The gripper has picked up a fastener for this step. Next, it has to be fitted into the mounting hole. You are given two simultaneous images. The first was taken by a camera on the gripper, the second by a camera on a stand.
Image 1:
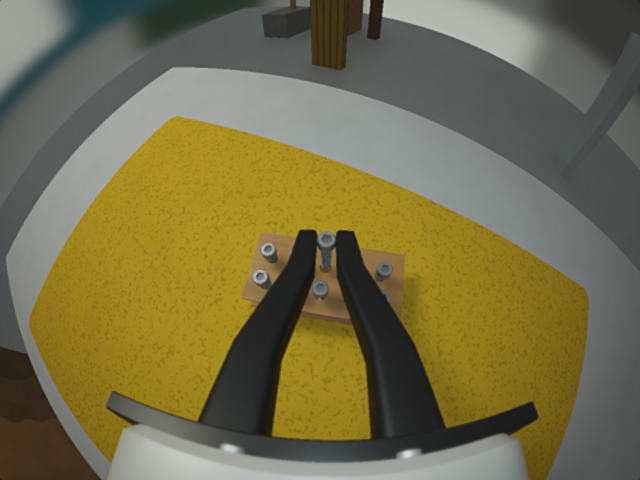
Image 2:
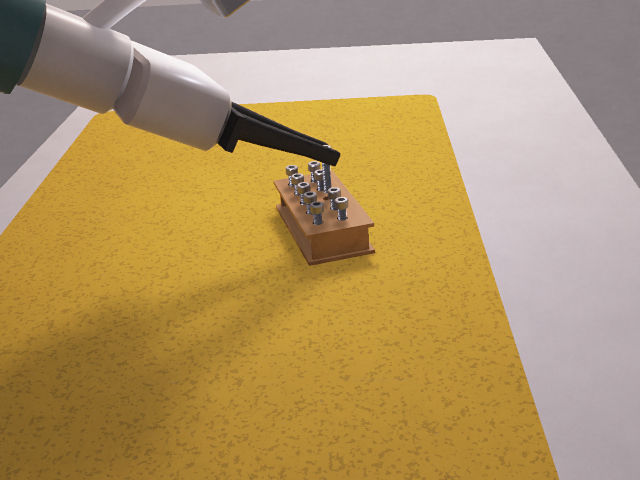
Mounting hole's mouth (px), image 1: (325, 267)
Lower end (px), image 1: (325, 264)
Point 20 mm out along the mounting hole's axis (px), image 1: (325, 254)
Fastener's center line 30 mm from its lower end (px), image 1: (326, 242)
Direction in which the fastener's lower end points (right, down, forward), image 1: [0.01, 0.45, 0.89]
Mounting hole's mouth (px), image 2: (328, 198)
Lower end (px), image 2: (327, 192)
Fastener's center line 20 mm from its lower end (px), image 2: (326, 166)
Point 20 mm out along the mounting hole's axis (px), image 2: (326, 172)
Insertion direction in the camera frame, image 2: [0.06, 0.88, 0.46]
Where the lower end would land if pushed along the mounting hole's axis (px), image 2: (328, 198)
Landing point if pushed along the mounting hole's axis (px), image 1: (325, 267)
